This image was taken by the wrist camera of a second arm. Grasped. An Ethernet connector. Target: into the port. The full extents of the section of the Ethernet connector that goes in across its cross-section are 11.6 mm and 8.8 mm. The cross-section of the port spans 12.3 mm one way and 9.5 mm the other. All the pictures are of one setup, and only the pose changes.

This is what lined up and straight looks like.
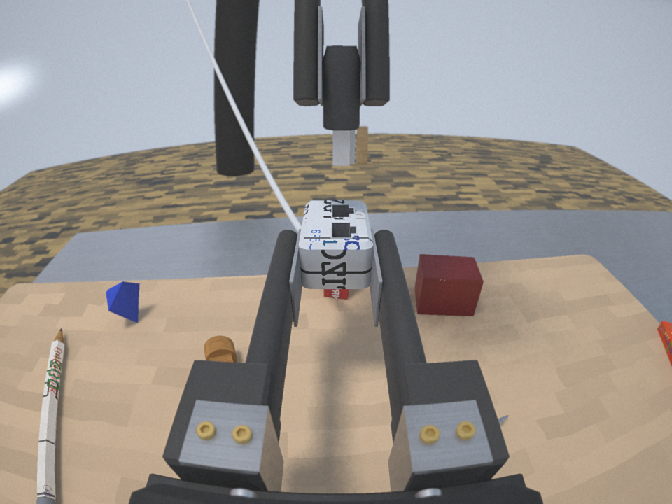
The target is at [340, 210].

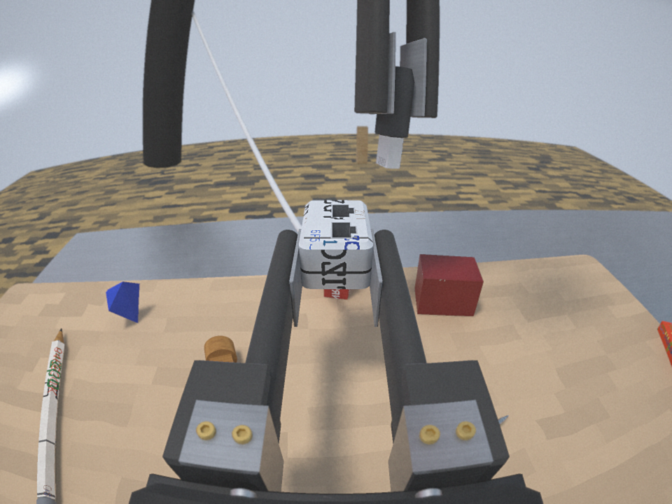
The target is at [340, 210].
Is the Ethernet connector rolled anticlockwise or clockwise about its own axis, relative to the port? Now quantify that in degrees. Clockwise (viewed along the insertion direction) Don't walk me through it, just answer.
anticlockwise, 20°
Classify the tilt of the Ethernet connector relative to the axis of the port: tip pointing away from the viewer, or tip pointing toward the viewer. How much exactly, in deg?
toward, 9°
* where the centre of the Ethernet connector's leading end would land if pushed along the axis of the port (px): [385, 193]

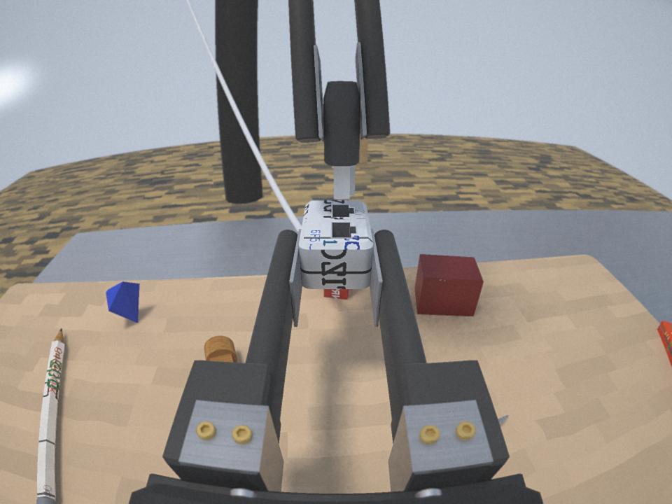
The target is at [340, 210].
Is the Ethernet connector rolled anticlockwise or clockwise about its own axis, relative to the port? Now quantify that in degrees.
0°
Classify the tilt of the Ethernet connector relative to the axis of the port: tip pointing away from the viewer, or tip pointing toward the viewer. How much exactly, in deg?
0°
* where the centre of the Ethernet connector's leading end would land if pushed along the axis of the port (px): [341, 210]

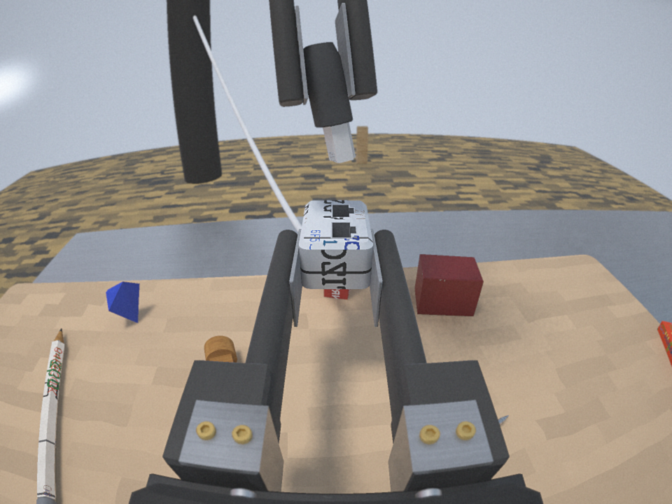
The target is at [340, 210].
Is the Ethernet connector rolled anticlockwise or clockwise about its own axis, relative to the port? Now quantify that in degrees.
anticlockwise, 19°
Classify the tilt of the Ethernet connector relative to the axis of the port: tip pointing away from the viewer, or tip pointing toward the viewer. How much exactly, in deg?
toward, 8°
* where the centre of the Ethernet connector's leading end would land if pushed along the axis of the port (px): [340, 212]

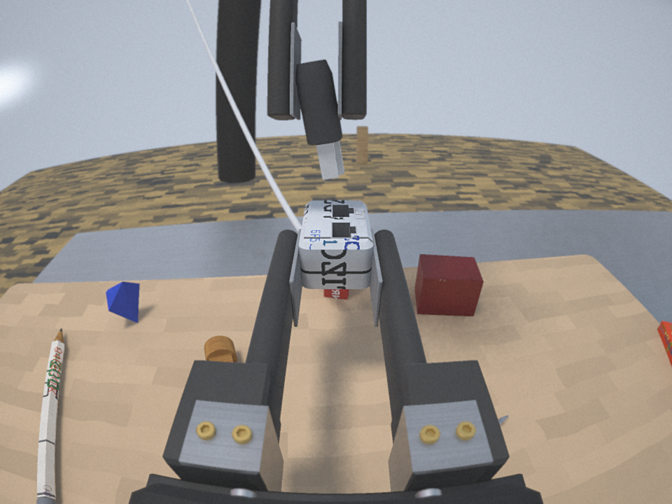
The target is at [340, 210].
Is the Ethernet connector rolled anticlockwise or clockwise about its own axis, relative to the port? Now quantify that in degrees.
clockwise, 2°
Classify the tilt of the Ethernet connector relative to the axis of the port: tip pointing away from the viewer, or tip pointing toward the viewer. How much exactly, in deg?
toward, 2°
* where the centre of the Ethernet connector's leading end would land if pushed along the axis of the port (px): [331, 210]

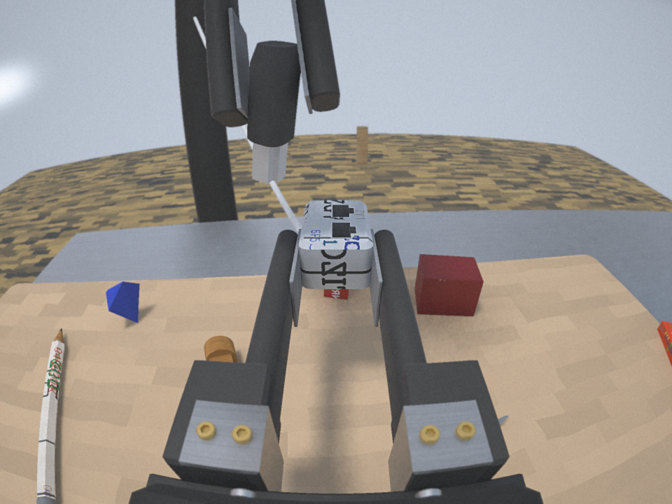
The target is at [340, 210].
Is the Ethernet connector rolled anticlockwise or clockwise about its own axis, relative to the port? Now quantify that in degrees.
clockwise, 24°
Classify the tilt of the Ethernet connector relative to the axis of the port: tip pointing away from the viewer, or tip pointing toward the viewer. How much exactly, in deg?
away, 10°
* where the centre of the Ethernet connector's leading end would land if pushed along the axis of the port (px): [274, 234]

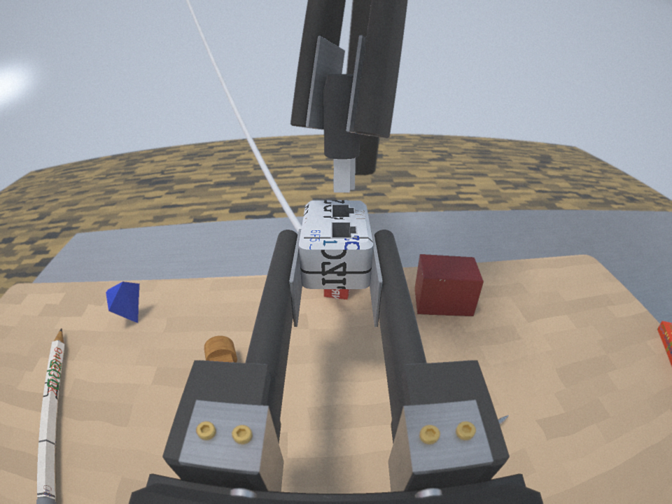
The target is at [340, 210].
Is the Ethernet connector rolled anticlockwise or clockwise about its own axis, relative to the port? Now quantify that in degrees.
0°
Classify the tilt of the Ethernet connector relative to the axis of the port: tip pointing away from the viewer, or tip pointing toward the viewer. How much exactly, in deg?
0°
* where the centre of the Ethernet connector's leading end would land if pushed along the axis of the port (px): [341, 210]

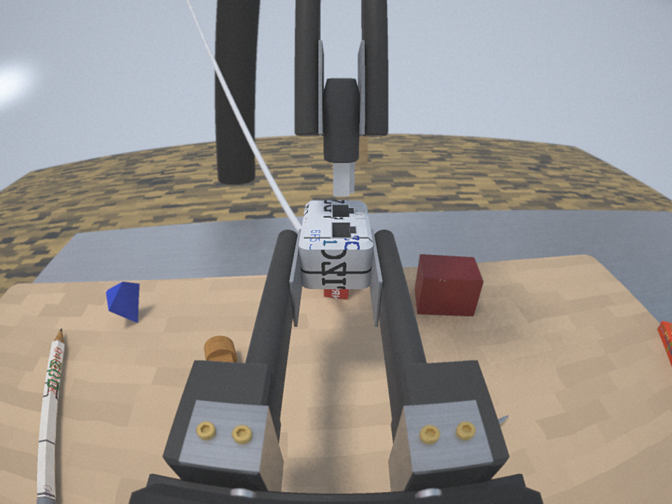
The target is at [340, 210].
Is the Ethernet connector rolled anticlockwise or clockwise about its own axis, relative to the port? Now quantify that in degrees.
0°
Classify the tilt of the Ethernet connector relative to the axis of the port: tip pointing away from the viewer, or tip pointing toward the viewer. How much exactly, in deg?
0°
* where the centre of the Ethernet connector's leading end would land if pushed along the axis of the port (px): [341, 210]
